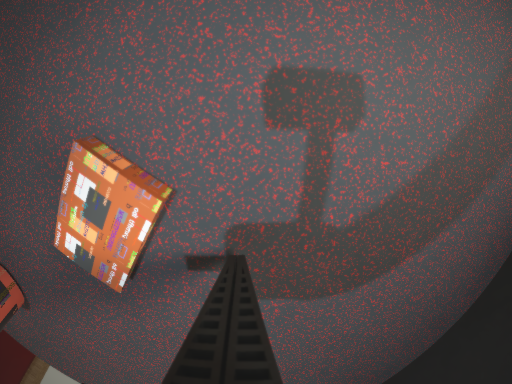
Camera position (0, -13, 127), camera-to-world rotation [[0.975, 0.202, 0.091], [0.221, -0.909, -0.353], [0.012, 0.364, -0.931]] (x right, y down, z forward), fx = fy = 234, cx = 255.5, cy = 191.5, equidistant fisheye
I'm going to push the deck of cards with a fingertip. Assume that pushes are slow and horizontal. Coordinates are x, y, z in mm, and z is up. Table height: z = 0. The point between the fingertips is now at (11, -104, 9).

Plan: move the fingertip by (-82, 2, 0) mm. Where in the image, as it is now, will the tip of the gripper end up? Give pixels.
(117, 227)

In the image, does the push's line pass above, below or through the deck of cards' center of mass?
Through it

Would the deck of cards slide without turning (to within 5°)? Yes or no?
Yes

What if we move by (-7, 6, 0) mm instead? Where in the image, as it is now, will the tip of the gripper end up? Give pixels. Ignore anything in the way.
(227, 248)

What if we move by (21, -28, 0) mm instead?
(259, 293)

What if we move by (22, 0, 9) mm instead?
(272, 273)
